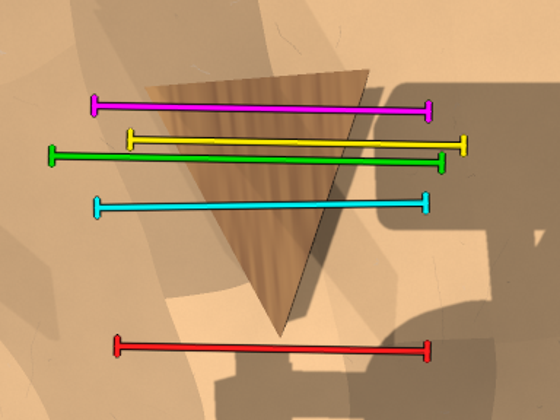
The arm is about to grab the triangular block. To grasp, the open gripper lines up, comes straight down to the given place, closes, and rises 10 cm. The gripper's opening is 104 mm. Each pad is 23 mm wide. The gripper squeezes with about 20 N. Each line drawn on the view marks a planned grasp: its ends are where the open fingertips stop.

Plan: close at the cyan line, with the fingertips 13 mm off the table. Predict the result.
It's held firmly, and lifts cleanly.
